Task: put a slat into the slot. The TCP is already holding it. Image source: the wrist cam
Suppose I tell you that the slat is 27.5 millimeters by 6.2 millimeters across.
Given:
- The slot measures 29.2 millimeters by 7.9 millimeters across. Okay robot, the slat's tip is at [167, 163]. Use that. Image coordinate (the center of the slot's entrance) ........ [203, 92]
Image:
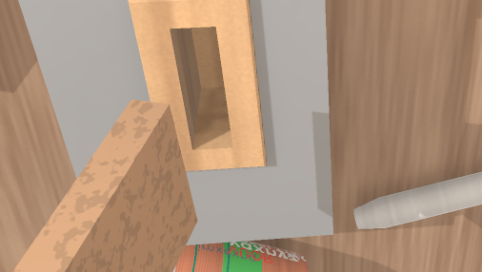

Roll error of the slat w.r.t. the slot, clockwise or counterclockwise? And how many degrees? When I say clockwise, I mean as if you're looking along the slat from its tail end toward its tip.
1° counterclockwise

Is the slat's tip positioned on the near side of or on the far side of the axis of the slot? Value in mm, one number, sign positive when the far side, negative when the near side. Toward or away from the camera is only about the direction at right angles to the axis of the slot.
1

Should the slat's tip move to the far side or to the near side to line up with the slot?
near side

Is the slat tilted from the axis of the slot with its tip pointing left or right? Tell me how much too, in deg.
16° right

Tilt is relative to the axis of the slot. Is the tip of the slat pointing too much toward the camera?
Yes
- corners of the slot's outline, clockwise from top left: [169, 28], [215, 26], [233, 147], [192, 150]
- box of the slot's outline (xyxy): [169, 26, 233, 150]
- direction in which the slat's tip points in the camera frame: [0.19, -0.59, 0.78]
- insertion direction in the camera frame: [-0.10, -0.59, 0.80]
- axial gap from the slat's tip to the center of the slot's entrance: 18 mm
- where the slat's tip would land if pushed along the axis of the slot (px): [179, 93]
